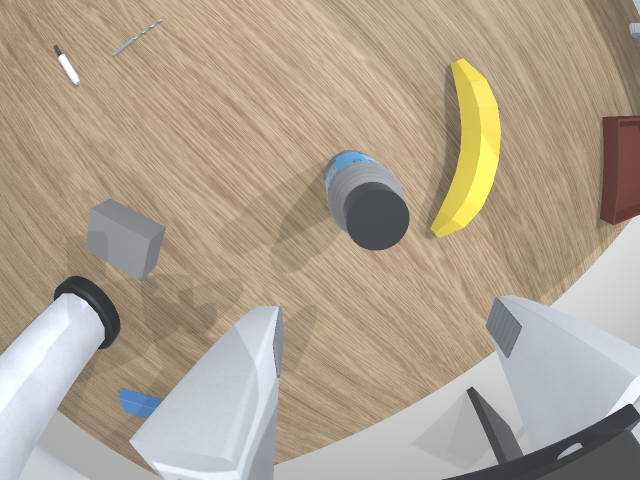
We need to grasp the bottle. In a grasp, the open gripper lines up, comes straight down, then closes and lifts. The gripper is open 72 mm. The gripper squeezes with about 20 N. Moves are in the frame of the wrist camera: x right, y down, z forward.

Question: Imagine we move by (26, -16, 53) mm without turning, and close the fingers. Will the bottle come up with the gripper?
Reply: No.
